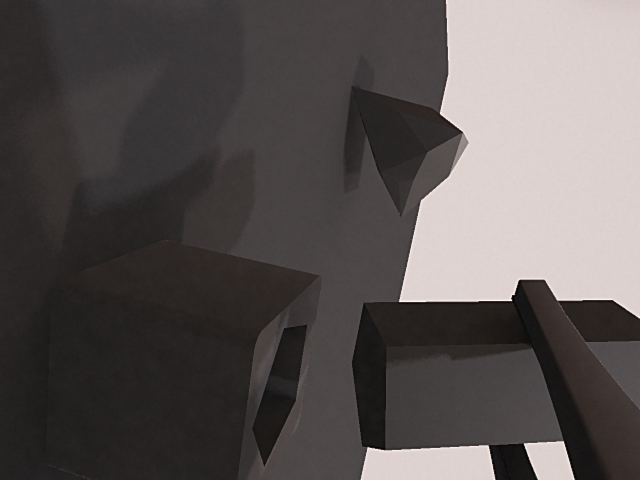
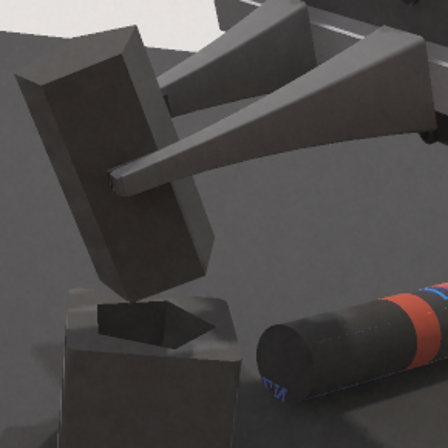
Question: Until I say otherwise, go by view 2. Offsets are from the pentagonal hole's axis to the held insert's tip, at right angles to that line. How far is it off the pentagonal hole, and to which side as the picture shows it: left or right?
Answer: 1 mm to the right
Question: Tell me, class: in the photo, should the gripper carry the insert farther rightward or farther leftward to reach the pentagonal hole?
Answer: It should carry it farther leftward.
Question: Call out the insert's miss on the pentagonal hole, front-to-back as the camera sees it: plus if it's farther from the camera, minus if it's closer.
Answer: -6 mm
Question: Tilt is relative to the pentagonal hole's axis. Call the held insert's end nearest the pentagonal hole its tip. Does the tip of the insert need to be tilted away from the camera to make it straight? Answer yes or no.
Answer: no
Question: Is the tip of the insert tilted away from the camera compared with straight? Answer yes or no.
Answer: yes
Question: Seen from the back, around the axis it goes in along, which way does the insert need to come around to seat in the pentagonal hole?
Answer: Clockwise
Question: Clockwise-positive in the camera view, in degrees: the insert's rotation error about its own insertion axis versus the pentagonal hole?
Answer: -23°
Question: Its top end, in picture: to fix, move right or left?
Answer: right
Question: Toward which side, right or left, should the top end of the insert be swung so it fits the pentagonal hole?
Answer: right
